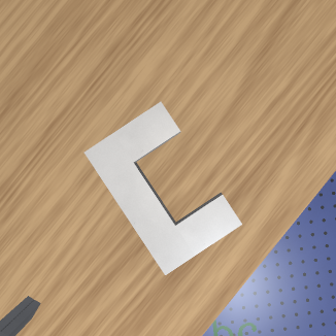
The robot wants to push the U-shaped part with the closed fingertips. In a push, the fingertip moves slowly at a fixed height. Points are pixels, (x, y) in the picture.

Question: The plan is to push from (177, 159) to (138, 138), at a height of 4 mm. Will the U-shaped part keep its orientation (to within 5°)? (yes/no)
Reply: no
